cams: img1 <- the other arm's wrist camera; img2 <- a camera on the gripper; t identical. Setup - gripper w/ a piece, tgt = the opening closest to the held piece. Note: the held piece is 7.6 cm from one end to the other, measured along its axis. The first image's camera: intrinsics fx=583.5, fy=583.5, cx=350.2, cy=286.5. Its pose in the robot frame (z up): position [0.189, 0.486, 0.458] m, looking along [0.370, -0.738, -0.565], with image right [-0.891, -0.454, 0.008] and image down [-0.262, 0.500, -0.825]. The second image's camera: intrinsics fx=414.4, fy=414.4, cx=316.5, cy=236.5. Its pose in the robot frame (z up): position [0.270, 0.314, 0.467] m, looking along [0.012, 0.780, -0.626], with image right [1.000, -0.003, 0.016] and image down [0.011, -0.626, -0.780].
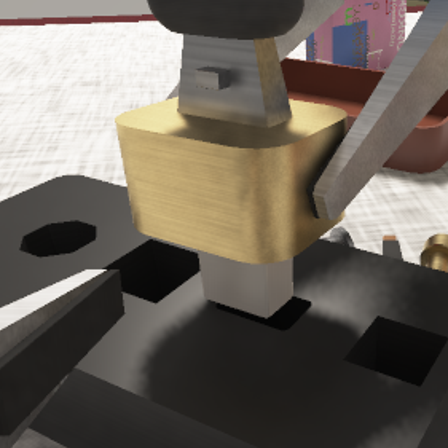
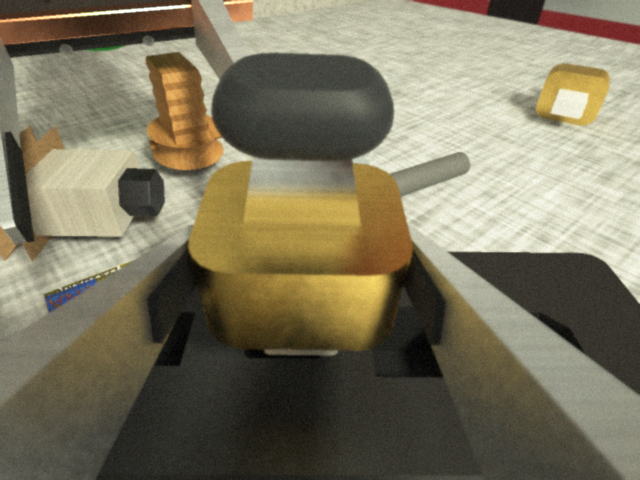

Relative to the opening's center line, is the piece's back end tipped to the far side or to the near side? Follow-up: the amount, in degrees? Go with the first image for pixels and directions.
far side, 3°
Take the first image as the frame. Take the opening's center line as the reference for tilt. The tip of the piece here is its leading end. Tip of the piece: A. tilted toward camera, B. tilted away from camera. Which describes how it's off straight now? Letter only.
A
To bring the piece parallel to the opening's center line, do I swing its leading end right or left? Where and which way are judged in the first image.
right
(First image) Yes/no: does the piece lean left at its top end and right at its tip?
no
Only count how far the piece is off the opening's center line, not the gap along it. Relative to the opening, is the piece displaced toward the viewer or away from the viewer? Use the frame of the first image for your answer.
Away from the viewer
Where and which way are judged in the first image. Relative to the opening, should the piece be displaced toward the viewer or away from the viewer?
Toward the viewer
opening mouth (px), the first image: [264, 304]
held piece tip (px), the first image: [248, 297]
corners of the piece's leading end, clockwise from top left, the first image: [204, 298], [232, 278], [292, 297], [267, 318]
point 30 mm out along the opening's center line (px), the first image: [254, 197]
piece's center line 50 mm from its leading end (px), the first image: [233, 99]
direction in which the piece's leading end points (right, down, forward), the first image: [-0.02, 0.86, 0.51]
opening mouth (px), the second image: [285, 338]
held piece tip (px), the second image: [301, 337]
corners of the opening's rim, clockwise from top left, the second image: [249, 319], [322, 319], [323, 358], [243, 358]
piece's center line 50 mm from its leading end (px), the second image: [302, 196]
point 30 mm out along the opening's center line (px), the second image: [281, 260]
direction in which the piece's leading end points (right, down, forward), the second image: [-0.03, 0.74, 0.67]
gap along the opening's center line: 1 mm
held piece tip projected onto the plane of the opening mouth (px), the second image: [301, 338]
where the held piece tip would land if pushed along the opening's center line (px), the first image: [249, 299]
